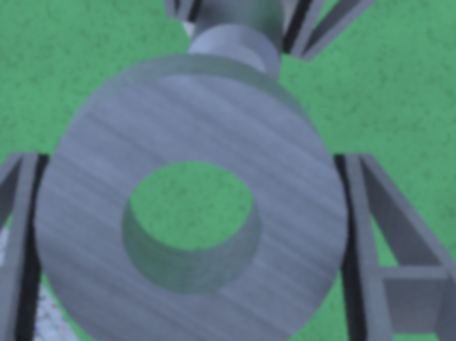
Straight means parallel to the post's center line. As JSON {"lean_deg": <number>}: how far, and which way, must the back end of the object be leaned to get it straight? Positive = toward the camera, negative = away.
{"lean_deg": -20.9}
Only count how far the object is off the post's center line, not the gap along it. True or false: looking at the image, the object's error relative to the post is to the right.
False
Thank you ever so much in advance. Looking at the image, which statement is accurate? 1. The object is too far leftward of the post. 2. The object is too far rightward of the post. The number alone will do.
1
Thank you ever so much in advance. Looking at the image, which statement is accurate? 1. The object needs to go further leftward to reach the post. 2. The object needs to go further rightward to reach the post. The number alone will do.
2
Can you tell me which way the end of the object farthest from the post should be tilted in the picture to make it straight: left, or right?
Left
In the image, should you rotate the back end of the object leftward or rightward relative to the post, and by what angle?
Leftward, 3.1°
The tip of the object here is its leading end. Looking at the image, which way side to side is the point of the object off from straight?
Left
